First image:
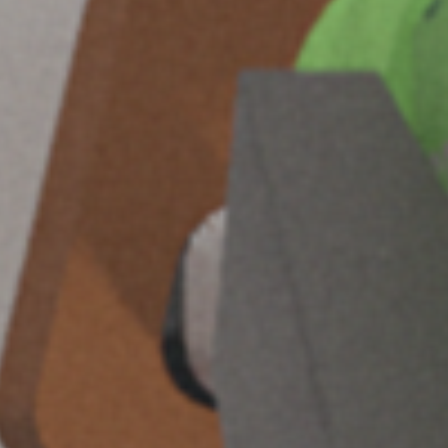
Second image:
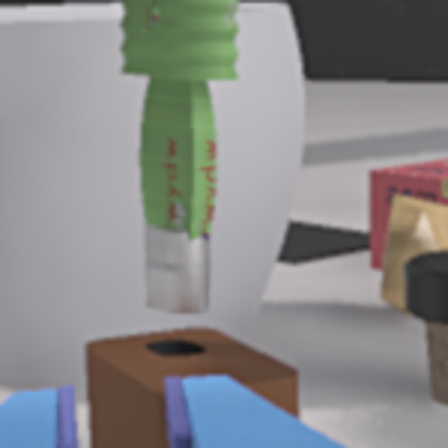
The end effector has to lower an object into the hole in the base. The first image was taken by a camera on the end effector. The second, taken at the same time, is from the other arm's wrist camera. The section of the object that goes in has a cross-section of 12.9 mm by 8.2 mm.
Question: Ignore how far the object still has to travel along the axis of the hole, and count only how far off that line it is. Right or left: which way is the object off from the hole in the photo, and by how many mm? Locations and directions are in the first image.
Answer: Left, 0.7 mm
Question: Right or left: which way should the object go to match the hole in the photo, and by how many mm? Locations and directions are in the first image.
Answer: Right, 0.7 mm
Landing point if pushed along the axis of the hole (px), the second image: x=178, y=347
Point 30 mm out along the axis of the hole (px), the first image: x=363, y=287
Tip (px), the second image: x=177, y=307
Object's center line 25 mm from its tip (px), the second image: x=177, y=161
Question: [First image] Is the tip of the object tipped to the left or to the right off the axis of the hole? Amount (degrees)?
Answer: 2.6° right
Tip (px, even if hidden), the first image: x=247, y=306
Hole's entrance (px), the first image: x=233, y=312
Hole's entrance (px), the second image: x=175, y=348
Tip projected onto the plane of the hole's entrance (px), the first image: x=222, y=311
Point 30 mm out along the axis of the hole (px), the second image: x=167, y=174
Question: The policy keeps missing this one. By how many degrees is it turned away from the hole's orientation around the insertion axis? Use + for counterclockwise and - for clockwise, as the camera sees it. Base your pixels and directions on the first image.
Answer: 13.9°
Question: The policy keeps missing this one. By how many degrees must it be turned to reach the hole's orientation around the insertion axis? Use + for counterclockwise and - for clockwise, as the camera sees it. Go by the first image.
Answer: -13.9°
